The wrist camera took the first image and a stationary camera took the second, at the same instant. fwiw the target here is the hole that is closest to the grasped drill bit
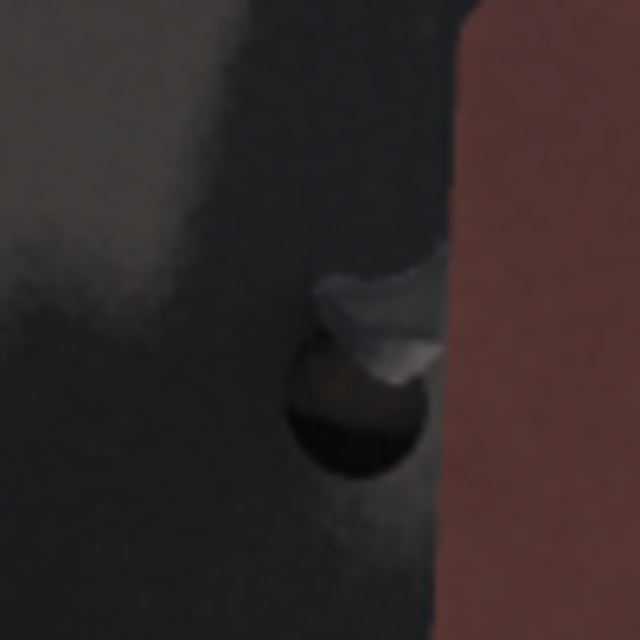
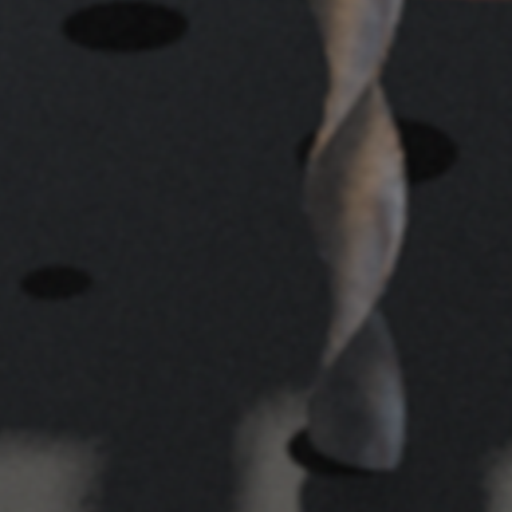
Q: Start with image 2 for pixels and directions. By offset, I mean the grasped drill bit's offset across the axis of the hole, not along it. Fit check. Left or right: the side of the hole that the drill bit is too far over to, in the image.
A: Right
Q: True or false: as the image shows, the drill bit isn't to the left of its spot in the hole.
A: True
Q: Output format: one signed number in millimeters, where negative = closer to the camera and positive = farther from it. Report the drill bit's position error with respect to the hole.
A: -3.8
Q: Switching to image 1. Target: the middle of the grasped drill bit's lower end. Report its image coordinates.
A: (363, 329)
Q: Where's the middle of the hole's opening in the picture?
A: (356, 400)
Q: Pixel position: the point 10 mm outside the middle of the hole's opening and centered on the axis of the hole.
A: (432, 365)
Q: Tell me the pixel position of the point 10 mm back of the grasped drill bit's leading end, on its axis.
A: (439, 291)
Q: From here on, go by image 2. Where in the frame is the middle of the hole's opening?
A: (341, 447)
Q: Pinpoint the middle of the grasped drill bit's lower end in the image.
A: (355, 452)
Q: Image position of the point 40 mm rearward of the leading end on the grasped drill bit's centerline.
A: (353, 26)
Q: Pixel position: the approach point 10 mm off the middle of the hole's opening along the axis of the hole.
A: (341, 346)
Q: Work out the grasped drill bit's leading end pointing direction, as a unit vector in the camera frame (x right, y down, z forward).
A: [-0.04, 0.89, 0.45]
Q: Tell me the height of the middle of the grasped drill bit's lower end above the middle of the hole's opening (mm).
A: 1.8 mm
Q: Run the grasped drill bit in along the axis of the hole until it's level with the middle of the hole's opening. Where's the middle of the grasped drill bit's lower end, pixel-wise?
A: (355, 470)
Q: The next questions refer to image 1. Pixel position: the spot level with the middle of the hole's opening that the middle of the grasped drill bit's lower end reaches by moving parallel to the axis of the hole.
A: (350, 335)
